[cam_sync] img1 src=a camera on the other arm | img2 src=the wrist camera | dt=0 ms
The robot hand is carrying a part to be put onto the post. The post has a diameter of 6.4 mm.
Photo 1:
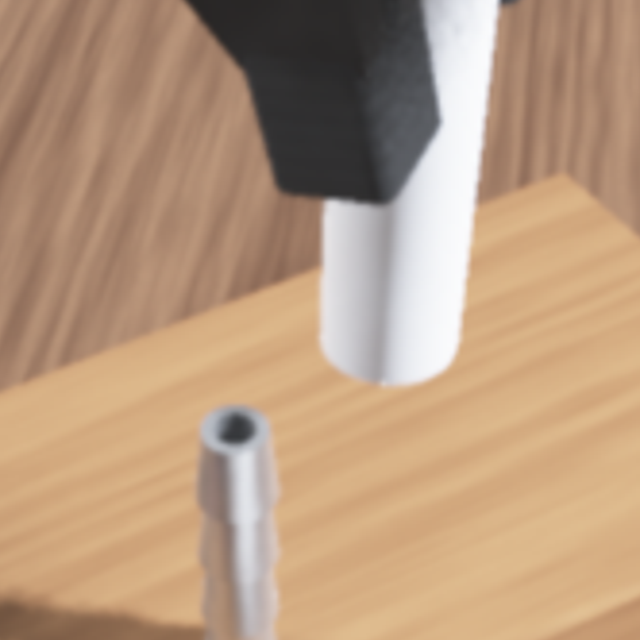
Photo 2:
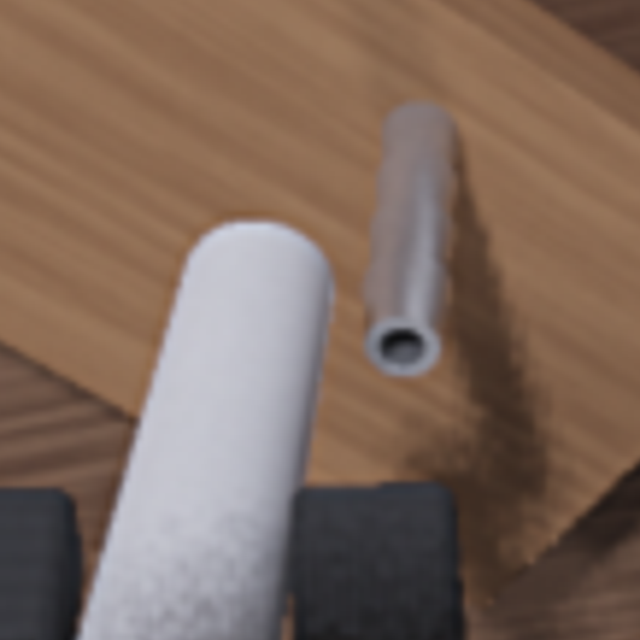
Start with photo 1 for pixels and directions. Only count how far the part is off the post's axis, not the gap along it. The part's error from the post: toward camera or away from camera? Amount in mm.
Away from camera, 4.8 mm.
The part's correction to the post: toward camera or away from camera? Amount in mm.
Toward camera, 4.8 mm.
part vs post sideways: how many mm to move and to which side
10.6 mm, left
